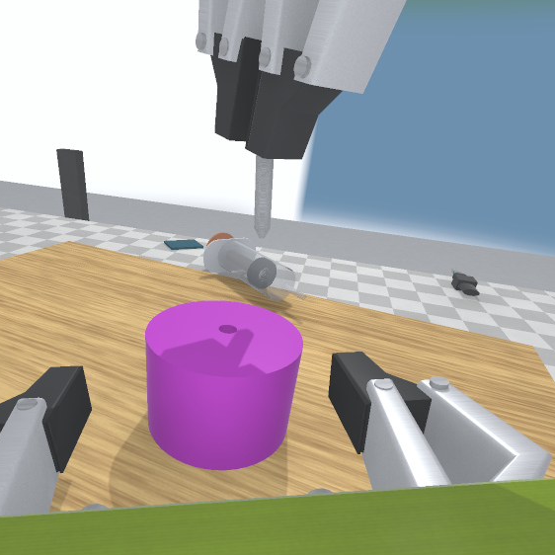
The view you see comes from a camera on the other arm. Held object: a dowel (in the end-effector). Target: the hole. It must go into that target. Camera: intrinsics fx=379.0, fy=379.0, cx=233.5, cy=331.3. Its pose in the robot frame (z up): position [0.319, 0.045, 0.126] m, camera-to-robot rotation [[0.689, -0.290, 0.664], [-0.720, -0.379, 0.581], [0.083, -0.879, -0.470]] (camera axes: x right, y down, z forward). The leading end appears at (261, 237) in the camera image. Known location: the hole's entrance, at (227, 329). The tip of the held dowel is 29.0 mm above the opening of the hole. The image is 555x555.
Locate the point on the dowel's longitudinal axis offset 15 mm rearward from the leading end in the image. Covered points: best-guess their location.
(263, 196)
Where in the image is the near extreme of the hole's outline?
(227, 333)
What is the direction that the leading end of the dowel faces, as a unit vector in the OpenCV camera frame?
[0.00, 0.89, 0.46]
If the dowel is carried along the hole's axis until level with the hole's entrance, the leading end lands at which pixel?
(253, 307)
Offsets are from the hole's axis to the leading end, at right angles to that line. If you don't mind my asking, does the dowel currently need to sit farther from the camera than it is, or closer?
closer
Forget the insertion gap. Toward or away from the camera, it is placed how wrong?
Too far away from the camera
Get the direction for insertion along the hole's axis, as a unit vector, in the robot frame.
[0.00, 0.00, -1.00]
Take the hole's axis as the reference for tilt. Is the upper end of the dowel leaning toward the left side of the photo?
Yes
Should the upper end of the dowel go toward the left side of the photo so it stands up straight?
No
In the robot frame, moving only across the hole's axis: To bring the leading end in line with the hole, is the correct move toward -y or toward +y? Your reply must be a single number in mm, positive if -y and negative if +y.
+6.8
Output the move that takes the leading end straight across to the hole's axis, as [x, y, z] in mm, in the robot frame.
[-22.1, -6.8, 0.0]
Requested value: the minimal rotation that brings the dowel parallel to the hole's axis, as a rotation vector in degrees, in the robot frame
[4, 3, 0]
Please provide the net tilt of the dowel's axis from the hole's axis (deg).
5
